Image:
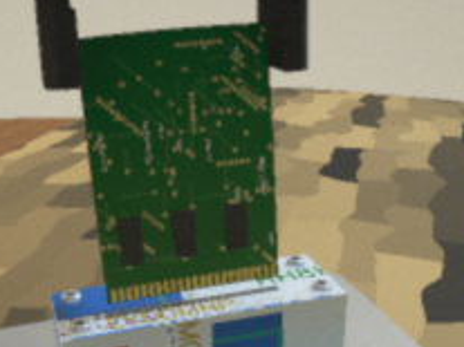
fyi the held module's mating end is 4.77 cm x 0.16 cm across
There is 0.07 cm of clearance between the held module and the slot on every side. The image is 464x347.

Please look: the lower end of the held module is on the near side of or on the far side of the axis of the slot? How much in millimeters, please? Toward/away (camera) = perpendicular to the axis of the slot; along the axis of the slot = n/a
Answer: 0 mm
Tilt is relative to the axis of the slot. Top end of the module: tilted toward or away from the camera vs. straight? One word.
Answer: away
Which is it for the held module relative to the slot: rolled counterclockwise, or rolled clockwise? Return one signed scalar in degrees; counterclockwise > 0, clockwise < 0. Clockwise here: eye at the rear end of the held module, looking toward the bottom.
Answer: -2
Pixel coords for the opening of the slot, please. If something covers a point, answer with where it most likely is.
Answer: (194, 301)
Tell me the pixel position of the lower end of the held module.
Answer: (194, 289)
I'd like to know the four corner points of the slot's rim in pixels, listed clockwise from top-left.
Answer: (104, 313), (276, 285), (280, 289), (106, 318)
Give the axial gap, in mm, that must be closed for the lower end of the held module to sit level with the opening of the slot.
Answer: 4 mm
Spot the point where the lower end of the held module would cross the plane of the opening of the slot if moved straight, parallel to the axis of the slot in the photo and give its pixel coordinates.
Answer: (195, 301)
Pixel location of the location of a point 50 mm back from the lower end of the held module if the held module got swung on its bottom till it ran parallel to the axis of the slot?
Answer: (186, 104)
